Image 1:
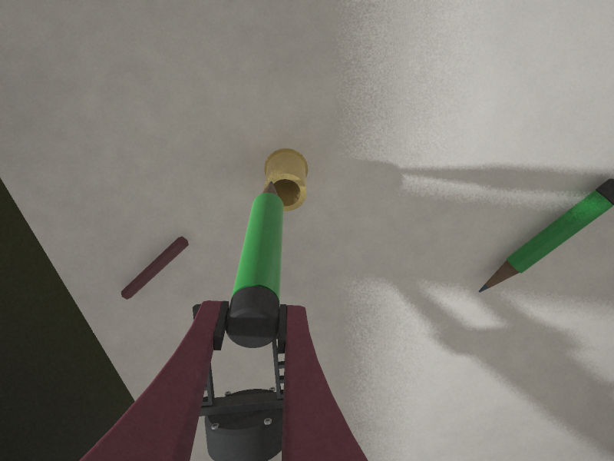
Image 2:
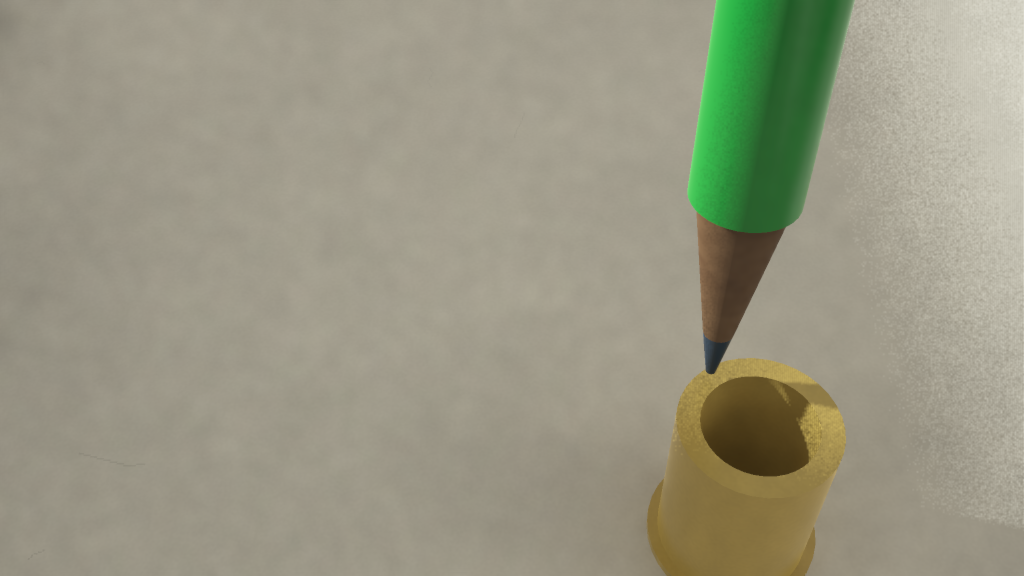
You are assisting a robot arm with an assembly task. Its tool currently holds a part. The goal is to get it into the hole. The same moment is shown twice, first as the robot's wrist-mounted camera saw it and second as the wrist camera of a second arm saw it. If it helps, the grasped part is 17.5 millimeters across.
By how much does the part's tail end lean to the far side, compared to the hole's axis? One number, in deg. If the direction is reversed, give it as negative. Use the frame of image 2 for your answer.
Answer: 6
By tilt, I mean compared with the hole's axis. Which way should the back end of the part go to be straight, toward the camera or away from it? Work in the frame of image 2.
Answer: Toward the camera, by 6°.
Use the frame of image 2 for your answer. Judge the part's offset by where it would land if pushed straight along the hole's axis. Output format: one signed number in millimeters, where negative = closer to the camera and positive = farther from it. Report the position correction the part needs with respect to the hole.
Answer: -7
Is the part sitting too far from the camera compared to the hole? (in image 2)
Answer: Yes
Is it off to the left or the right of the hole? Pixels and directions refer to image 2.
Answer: left
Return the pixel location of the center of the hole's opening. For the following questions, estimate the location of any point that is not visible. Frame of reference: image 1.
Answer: (285, 193)
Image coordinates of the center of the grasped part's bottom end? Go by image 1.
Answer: (271, 182)
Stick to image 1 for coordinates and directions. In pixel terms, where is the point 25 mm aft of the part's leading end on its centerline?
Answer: (269, 197)
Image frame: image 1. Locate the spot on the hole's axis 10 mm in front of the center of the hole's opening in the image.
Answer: (284, 200)
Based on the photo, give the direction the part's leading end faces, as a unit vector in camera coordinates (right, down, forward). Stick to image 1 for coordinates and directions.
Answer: [-0.04, -0.47, 0.88]
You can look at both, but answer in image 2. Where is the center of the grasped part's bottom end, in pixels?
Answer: (710, 370)
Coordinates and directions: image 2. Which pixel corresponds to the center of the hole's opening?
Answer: (760, 424)
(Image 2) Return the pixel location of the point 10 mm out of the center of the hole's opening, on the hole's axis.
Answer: (770, 390)
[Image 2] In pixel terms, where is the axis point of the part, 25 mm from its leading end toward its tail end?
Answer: (731, 263)
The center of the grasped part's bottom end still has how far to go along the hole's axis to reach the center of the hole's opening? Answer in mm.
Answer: 2 mm
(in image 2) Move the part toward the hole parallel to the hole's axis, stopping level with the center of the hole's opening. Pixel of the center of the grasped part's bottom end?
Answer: (709, 377)
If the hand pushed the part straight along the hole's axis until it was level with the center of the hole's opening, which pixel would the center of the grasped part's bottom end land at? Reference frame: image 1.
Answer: (271, 180)
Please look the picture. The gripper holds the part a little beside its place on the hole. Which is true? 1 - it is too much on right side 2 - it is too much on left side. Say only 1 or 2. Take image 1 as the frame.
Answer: 2
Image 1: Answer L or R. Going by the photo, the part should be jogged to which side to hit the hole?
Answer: R
